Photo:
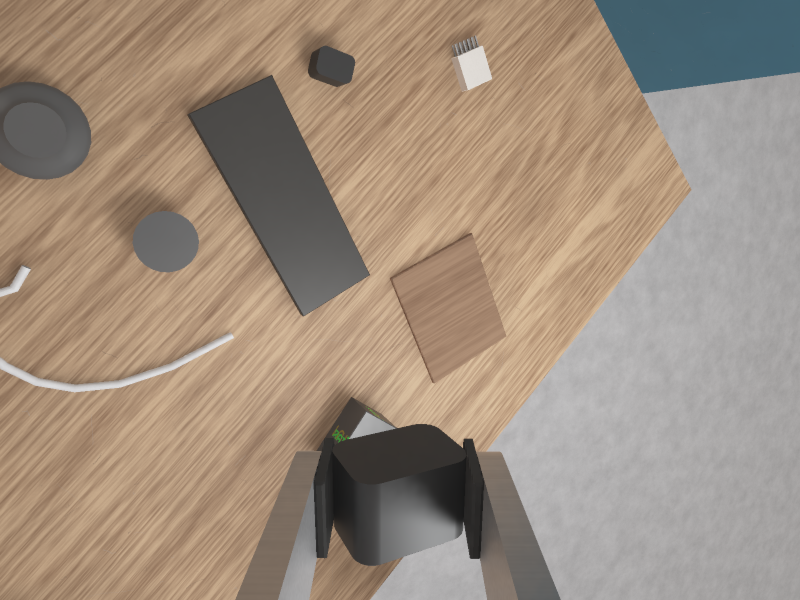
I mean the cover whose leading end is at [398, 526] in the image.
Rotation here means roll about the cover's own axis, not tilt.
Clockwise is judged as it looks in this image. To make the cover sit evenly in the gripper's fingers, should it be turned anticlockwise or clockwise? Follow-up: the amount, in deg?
27° clockwise
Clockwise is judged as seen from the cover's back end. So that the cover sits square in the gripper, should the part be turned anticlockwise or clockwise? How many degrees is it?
27° clockwise
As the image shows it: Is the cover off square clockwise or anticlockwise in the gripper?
Anticlockwise
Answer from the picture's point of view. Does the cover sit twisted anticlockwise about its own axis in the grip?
Yes
